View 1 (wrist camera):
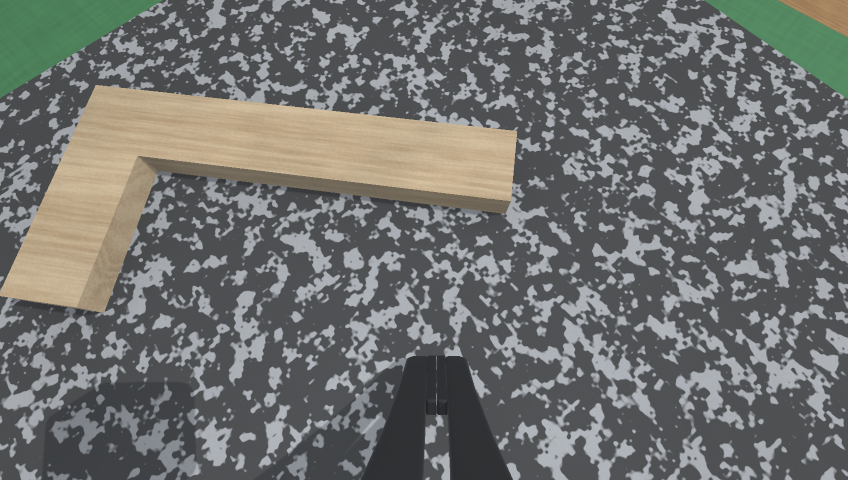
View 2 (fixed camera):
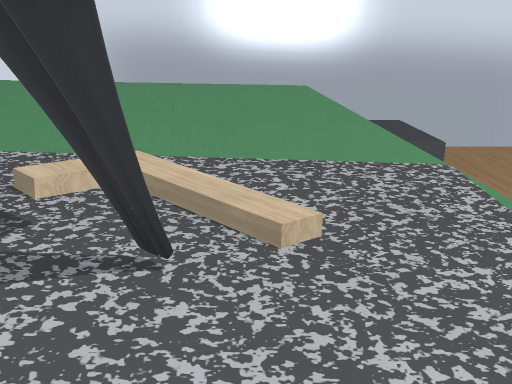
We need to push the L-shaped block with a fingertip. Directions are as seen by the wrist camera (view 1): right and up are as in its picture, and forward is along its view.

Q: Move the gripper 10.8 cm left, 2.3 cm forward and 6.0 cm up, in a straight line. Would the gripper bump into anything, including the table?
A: Yes.

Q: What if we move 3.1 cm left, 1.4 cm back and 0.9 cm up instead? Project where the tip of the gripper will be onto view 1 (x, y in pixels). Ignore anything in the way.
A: (319, 344)

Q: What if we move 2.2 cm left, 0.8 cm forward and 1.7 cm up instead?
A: (367, 299)

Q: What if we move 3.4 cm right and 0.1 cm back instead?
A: (550, 362)

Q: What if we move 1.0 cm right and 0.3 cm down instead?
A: (470, 372)

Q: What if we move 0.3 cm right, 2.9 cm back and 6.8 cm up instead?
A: (452, 100)
